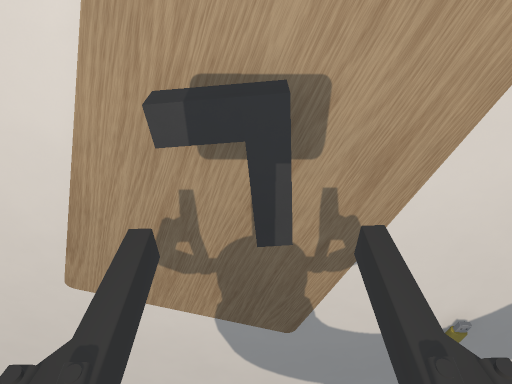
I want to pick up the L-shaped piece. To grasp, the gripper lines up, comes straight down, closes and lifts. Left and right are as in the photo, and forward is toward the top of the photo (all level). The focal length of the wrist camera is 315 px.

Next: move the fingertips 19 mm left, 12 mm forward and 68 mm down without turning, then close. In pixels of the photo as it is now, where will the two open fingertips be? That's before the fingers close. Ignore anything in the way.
[148, 140] and [296, 138]

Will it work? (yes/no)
yes

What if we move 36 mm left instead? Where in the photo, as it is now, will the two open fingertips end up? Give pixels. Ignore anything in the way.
[68, 244] and [269, 241]

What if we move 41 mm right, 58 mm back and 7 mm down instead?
[254, 308] and [407, 305]

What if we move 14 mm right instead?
[189, 243] and [390, 240]

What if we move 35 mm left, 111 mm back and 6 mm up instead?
[131, 380] and [267, 378]

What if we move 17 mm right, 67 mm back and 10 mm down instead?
[212, 313] and [358, 311]
